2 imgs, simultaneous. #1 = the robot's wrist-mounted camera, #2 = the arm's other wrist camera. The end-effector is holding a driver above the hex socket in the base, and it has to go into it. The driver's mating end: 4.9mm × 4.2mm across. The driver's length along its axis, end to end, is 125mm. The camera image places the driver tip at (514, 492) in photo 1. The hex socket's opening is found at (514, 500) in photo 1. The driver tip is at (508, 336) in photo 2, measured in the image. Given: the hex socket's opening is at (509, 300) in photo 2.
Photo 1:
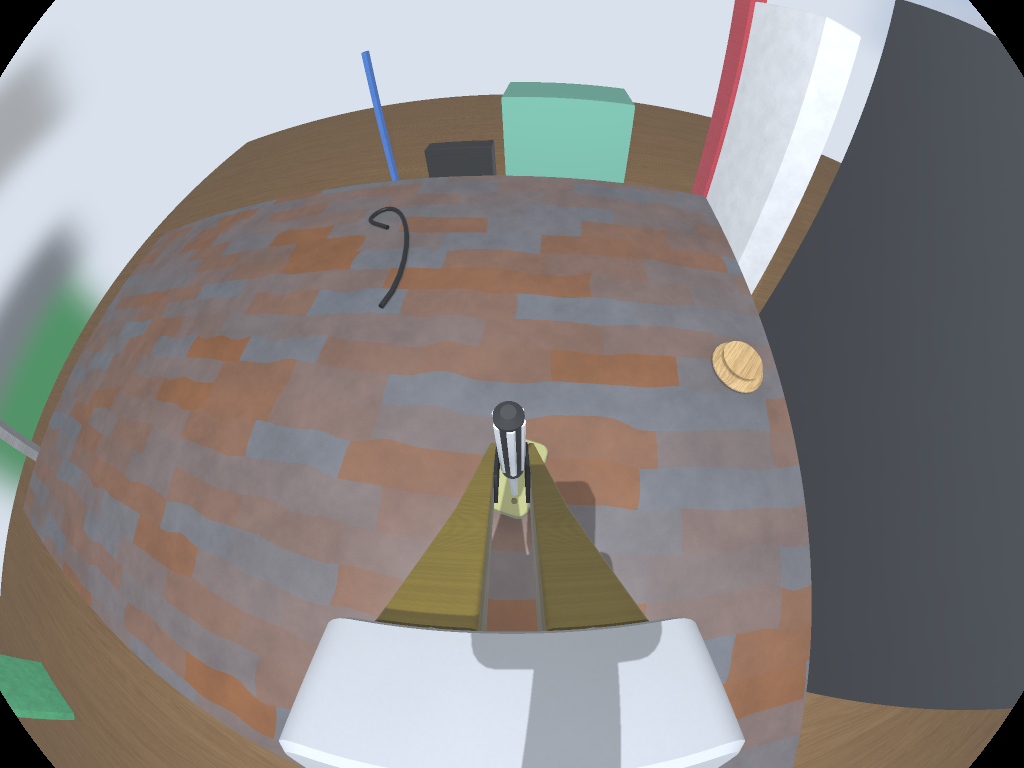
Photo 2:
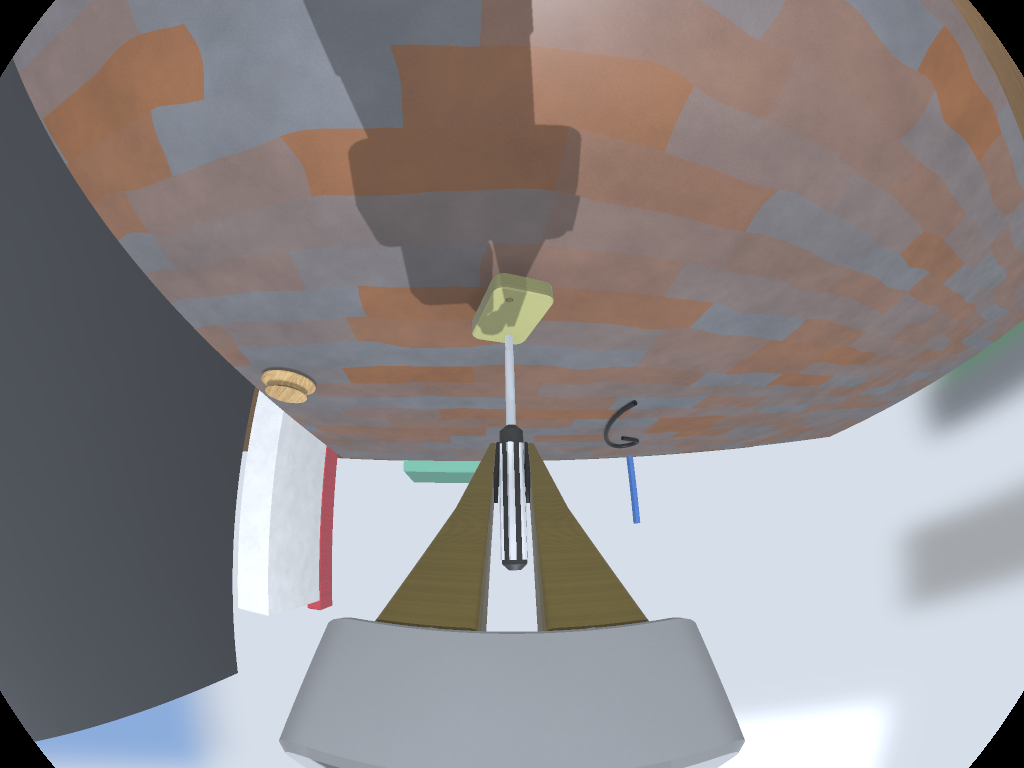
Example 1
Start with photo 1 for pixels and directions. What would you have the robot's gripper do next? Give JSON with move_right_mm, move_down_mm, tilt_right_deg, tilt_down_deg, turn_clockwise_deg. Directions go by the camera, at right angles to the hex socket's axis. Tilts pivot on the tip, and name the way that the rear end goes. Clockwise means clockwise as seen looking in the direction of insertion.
{"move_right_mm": -1.1, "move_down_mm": -0.5, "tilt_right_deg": -1, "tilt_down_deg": -1, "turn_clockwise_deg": 20}
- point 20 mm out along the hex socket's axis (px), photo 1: (513, 494)
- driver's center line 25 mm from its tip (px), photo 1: (513, 483)
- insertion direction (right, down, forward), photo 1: [0.04, 0.52, 0.86]
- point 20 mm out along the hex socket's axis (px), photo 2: (510, 327)
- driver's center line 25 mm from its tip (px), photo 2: (509, 375)
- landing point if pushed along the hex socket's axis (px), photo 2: (507, 299)
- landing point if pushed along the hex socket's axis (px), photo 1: (515, 501)
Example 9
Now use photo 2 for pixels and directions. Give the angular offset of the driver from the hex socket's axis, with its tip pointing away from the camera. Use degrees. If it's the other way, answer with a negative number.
+1
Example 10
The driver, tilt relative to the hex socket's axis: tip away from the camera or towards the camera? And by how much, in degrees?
1 degree away
